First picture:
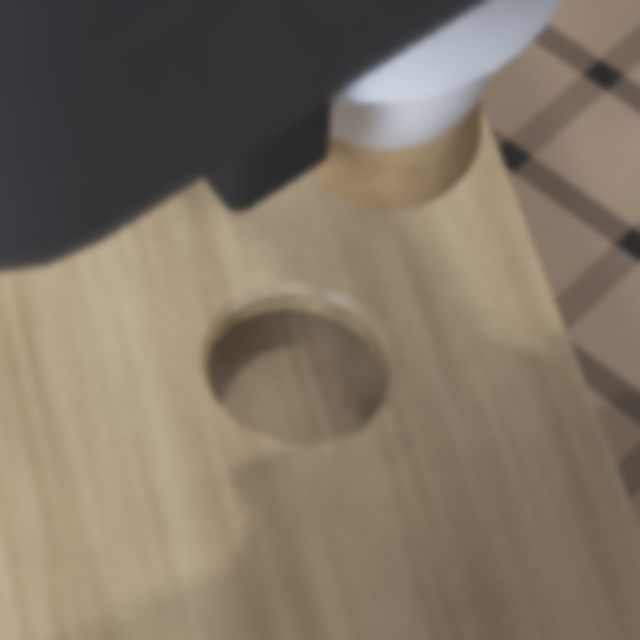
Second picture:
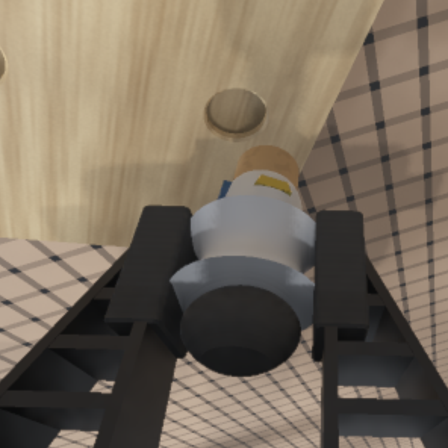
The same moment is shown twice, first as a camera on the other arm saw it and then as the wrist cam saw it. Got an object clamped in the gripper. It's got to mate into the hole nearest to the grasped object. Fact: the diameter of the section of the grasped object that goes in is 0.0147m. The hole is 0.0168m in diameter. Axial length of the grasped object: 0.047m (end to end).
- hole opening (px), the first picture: (299, 362)
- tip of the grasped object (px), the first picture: (391, 141)
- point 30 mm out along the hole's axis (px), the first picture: (353, 142)
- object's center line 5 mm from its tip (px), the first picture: (389, 104)
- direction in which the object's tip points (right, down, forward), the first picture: [0.15, 0.43, 0.89]
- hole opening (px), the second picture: (237, 116)
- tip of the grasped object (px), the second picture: (268, 168)
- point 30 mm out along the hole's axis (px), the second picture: (244, 191)
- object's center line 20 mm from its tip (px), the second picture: (258, 231)
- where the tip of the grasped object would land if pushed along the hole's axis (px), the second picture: (258, 109)
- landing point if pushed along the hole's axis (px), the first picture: (343, 322)
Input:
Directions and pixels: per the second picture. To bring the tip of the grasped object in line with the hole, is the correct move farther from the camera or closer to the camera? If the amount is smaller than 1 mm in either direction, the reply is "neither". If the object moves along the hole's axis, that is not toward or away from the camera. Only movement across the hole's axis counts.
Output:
farther
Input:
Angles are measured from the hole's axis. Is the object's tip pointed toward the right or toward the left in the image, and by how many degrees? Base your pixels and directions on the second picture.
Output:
Toward the right, 12°
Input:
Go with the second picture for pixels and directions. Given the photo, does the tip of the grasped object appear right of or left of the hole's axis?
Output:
right
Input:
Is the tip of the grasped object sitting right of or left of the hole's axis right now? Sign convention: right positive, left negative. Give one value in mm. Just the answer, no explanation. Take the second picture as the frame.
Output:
6
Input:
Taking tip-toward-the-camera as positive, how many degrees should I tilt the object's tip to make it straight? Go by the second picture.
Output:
2 degrees
